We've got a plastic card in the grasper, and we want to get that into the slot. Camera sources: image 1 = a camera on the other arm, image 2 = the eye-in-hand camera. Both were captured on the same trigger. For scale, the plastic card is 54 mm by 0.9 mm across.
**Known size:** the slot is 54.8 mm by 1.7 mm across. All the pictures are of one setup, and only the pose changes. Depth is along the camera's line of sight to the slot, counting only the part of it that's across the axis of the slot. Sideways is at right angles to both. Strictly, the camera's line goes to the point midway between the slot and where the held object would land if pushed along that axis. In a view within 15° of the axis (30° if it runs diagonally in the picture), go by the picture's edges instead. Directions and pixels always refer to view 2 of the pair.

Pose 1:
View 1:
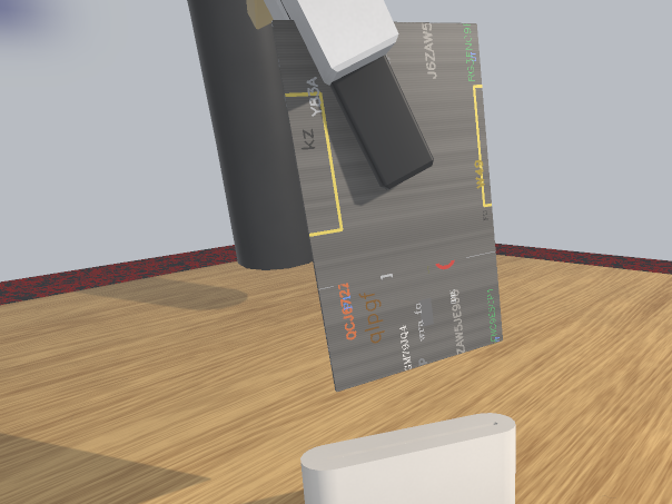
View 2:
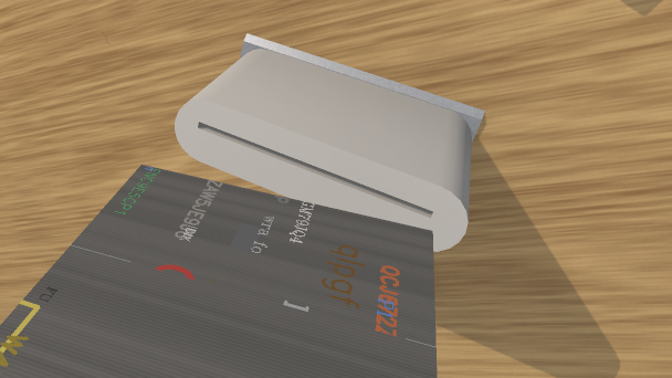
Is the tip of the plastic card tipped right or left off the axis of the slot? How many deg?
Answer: left, 5°
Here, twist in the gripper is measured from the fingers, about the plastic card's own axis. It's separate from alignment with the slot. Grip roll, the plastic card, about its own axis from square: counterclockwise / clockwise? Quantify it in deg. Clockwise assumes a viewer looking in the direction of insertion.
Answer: counterclockwise, 15°
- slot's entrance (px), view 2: [307, 167]
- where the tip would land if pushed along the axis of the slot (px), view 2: [311, 140]
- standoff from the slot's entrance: 25.3 mm

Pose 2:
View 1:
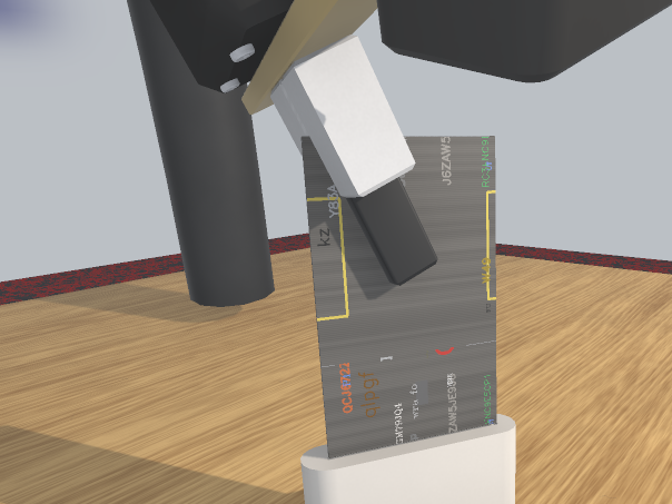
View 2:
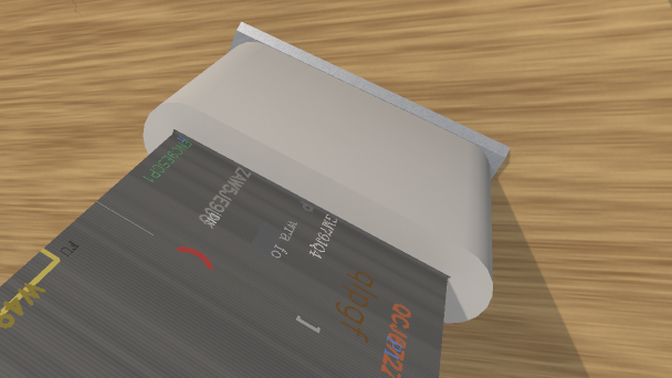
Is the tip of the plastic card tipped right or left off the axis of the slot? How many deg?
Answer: 0°
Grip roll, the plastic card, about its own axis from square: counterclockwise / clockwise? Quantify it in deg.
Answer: 0°
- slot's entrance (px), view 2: [302, 201]
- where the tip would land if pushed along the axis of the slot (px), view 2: [302, 201]
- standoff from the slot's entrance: 0.1 mm

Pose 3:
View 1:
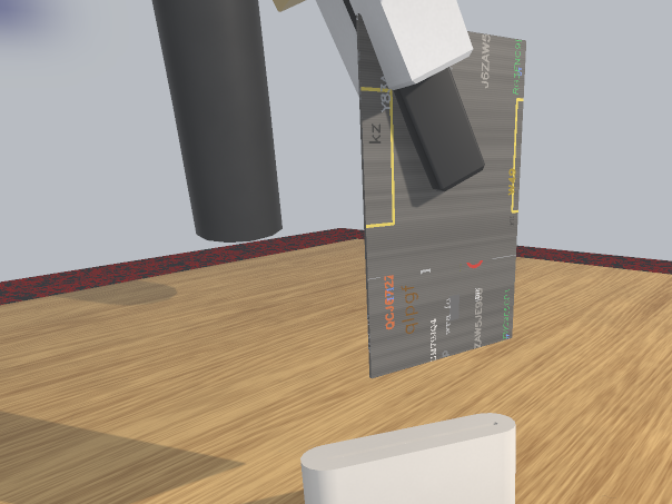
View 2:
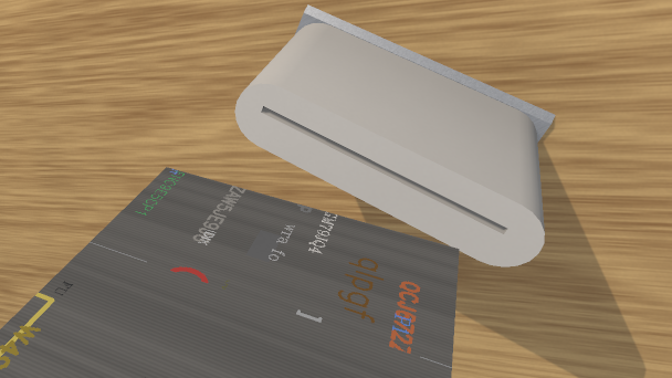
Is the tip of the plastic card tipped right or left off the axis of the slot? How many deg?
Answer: 0°
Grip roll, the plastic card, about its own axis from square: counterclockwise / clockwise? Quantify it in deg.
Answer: counterclockwise, 15°
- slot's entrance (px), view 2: [377, 167]
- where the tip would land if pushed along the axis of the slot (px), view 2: [333, 142]
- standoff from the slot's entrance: 24.7 mm
